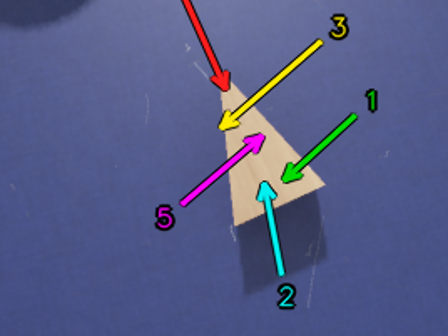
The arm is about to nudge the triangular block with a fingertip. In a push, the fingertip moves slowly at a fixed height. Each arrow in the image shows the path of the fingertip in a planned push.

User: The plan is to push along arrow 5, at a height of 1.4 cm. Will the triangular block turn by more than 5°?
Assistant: Yes
